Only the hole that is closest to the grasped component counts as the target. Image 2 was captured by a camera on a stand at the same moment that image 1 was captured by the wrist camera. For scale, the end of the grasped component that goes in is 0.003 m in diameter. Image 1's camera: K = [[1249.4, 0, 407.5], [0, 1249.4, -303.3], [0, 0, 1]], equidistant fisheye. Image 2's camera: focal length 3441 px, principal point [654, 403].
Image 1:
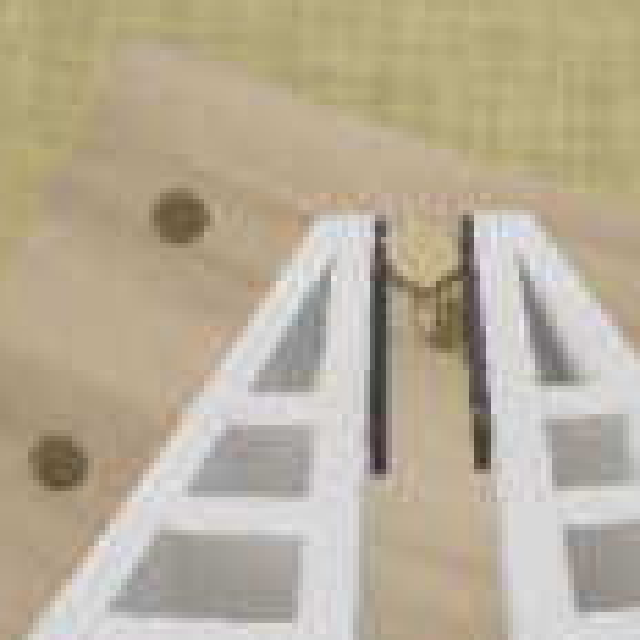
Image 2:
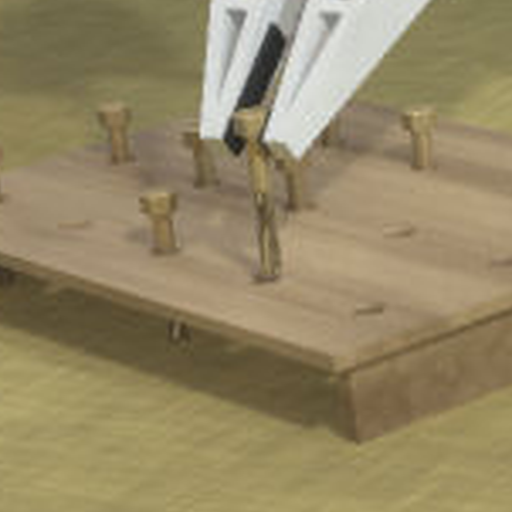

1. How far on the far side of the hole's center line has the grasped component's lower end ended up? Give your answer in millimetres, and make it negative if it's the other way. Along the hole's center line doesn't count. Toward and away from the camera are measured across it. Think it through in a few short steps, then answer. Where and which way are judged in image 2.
Leading end at [271, 269], hole at [262, 278]
Gap along the axis ≈ 1.4 mm
Pushed straight in, it lands at [273, 279]
Its miss has a component of 2.3 px to the near side
Scale that way ≈ 2.16 px/mm
Offset = 2.3 / 2.16 = 1.1 mm
Answer: -1.1

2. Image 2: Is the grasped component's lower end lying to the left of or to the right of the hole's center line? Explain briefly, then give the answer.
Leading end at [271, 269], hole at [262, 278]
Gap along the axis ≈ 1.4 mm
Pushed straight in, it lands at [273, 279]
Its miss has a component of 10.3 px right
Scale that way ≈ 7.25 px/mm
Offset = 10.3 / 7.25 = 1.4 mm
Answer: Right
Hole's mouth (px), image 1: [448, 320]
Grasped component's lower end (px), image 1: [426, 316]
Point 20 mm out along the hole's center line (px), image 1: [455, 263]
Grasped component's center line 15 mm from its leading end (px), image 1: [425, 277]
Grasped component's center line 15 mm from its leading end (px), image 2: [258, 165]
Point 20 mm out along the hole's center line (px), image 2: [242, 140]
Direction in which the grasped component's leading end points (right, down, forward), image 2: [0.08, 0.94, 0.34]
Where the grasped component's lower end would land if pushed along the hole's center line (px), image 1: [426, 320]

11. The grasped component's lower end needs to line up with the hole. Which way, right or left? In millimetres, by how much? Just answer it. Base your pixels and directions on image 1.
Right, 1.8 mm

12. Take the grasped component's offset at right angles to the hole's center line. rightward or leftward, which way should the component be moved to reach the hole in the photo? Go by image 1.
rightward
